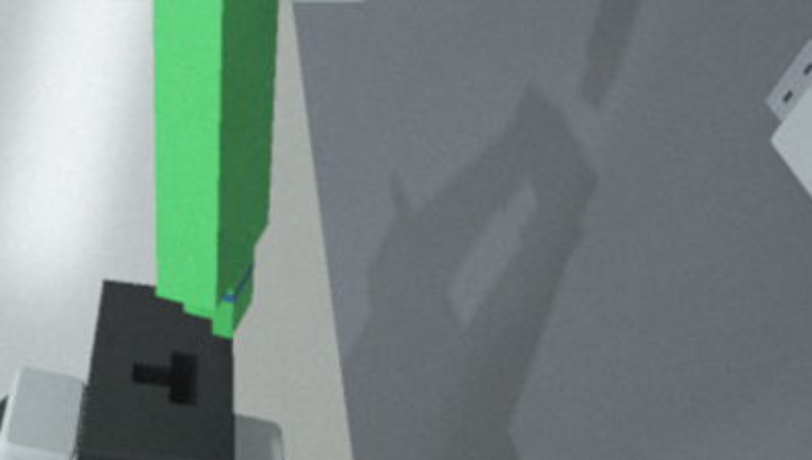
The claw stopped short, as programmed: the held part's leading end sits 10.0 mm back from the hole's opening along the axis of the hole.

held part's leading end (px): (214, 313)
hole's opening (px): (165, 376)
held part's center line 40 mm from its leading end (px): (220, 15)
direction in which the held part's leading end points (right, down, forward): [-0.04, 0.87, 0.48]
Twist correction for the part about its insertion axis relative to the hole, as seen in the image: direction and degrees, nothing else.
counterclockwise 22°
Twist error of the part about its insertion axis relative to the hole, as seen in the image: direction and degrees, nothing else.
clockwise 22°
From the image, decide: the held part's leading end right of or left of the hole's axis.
right
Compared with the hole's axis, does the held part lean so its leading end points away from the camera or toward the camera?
toward
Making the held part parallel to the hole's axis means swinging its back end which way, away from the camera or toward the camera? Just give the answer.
toward
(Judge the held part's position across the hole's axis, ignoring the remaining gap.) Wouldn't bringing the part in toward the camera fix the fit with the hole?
Yes
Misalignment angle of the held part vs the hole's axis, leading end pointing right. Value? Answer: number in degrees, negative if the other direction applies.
10
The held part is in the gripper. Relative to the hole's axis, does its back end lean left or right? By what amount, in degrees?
left, 10°
